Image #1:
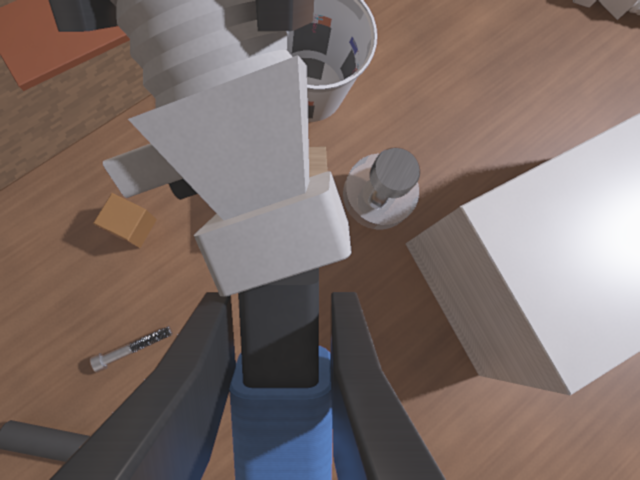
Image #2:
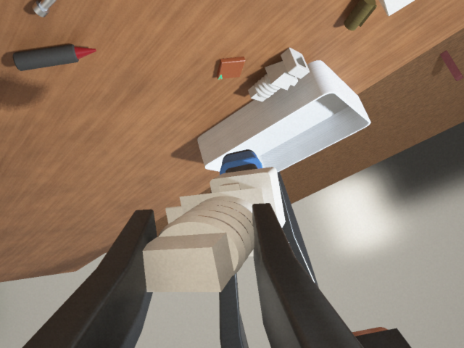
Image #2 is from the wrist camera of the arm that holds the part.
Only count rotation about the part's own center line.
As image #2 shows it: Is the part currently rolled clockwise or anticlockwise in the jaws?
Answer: Anticlockwise
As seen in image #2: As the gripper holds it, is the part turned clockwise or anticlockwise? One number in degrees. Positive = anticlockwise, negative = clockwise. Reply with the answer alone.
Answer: 8
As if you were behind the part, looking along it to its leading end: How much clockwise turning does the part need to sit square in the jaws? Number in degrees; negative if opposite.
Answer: 8
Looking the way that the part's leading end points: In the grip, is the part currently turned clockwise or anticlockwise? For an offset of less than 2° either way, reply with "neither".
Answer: Anticlockwise
